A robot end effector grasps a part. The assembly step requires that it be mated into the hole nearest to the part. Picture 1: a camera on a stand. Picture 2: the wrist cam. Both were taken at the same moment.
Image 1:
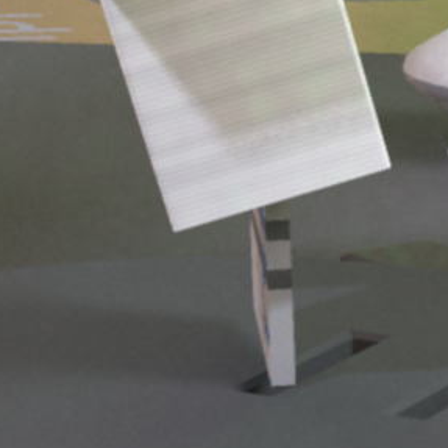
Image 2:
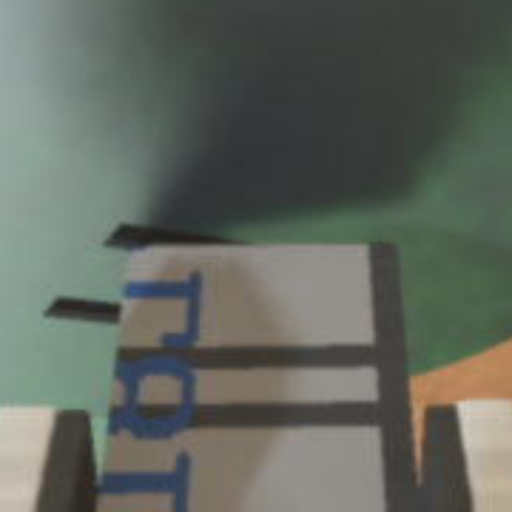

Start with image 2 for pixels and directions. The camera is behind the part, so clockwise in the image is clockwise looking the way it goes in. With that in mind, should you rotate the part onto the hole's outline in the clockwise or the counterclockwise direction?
Rotate it in the clockwise direction.

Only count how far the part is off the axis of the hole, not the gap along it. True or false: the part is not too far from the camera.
True

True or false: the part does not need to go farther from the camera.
False

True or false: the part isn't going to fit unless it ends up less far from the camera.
False

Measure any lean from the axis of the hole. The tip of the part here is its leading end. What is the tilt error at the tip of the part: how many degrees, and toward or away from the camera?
4° away from the camera

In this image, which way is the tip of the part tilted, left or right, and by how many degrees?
Right, 6 degrees

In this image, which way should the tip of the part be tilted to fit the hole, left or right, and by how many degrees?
Left, 6 degrees

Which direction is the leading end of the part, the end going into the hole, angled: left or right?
right

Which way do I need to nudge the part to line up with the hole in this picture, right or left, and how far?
Left, 2 mm

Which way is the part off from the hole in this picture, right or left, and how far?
Right, 2 mm

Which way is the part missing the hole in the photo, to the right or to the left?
It's missing it to the right.
